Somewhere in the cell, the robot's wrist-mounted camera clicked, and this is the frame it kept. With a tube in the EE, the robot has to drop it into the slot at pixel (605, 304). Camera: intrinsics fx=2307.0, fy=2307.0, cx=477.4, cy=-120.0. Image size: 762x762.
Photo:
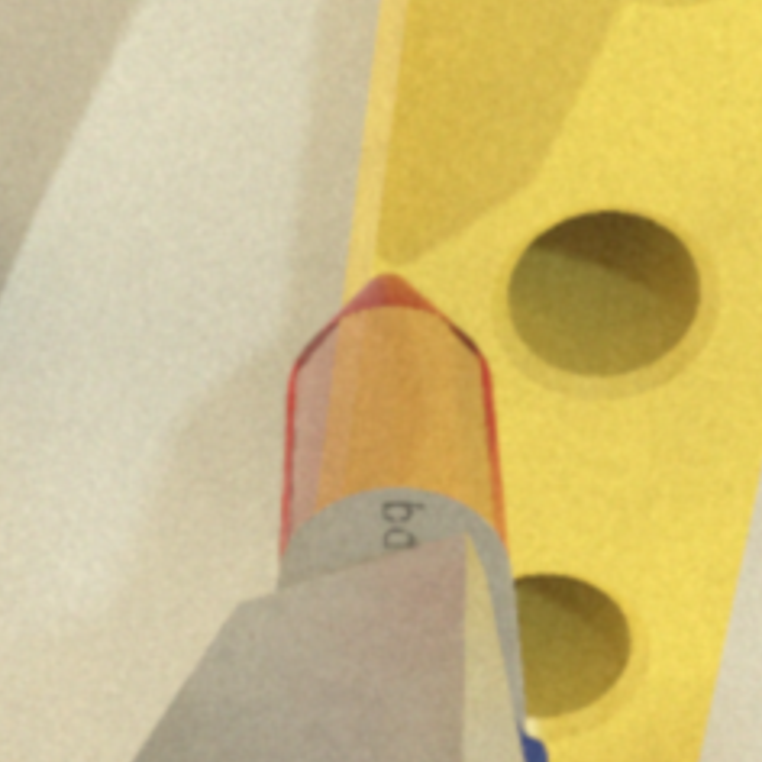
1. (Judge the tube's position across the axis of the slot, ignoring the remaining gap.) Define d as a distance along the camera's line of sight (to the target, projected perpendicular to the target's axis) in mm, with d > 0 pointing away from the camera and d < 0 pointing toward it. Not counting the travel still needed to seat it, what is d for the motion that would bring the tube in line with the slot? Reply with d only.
4.9
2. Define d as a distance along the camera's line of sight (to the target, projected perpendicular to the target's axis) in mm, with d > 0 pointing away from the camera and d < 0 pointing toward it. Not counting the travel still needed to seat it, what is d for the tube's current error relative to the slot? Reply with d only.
-4.9
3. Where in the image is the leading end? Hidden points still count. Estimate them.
(388, 293)
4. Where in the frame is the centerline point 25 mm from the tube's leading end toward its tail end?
(393, 505)
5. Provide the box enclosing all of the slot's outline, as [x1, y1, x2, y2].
[507, 219, 703, 386]
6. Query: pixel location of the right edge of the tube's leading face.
(412, 290)
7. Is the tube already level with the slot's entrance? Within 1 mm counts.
No
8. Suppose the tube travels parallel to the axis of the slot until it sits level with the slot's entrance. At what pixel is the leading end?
(387, 271)
